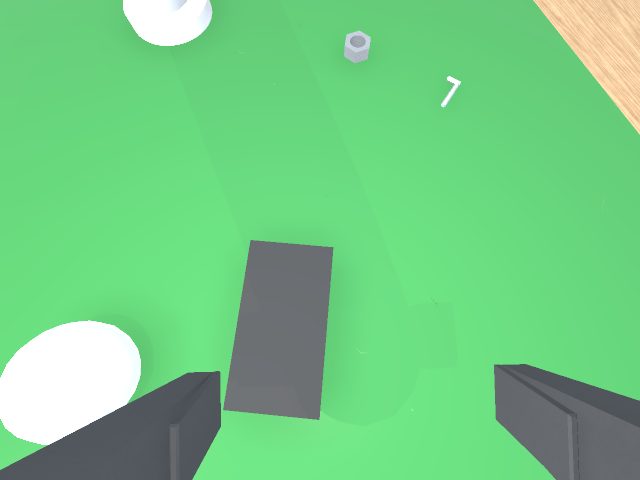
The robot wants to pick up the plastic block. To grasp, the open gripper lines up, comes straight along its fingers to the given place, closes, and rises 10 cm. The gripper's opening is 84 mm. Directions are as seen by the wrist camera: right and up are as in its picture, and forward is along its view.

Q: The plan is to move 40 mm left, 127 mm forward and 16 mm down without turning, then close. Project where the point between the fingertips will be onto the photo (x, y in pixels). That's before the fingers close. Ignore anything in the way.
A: [281, 327]

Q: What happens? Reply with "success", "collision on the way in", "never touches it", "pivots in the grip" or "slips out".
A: success

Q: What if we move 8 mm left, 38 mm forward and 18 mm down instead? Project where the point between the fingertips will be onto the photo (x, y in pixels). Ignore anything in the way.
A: [327, 392]

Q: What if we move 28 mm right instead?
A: [447, 394]

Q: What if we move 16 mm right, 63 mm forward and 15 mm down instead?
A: [374, 361]
